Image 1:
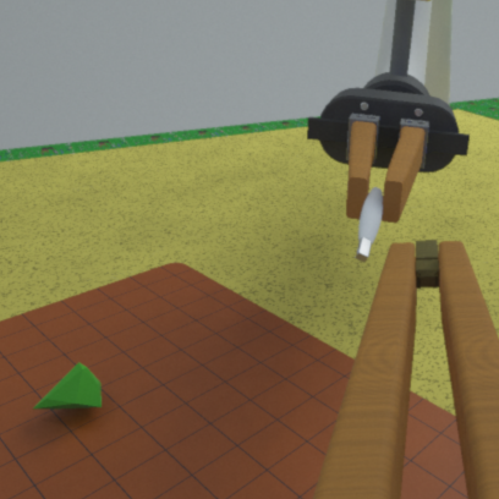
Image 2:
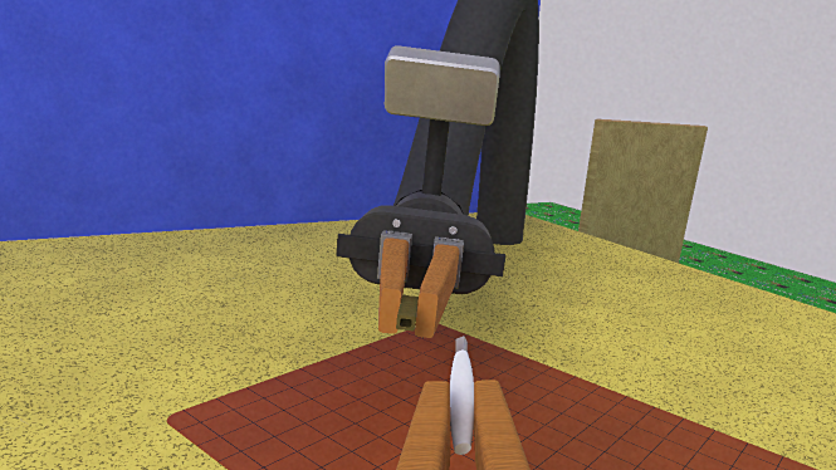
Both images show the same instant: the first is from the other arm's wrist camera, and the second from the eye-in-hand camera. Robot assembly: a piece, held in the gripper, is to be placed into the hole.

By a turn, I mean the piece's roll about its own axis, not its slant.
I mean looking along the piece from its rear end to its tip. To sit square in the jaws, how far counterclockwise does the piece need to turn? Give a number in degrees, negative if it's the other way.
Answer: -23
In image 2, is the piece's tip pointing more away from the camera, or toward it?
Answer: Away
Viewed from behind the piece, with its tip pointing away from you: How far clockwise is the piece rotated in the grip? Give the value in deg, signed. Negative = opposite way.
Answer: -23
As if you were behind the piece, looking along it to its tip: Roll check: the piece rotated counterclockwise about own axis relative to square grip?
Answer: Yes
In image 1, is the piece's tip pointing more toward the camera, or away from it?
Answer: Toward
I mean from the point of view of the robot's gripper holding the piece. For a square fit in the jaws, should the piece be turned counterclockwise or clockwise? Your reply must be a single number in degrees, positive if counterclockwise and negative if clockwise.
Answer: -23
